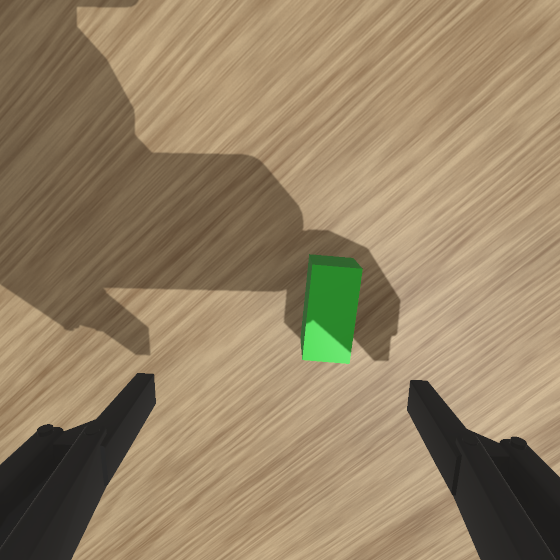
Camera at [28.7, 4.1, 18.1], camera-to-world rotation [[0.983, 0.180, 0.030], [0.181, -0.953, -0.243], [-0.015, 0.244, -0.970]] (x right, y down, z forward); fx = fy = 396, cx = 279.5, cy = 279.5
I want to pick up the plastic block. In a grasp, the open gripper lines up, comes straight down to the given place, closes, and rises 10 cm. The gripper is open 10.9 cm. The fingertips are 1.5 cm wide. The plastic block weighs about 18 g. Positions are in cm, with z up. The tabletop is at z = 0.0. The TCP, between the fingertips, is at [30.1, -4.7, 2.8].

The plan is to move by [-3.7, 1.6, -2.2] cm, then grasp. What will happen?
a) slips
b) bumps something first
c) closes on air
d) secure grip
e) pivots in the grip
b

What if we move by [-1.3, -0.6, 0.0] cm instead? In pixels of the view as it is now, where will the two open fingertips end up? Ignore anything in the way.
[124, 395] and [376, 401]

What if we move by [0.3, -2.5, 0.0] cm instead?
[155, 439] and [399, 445]

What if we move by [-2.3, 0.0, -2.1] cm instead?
[121, 359] and [349, 364]

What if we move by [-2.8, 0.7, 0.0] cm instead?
[92, 363] and [348, 370]
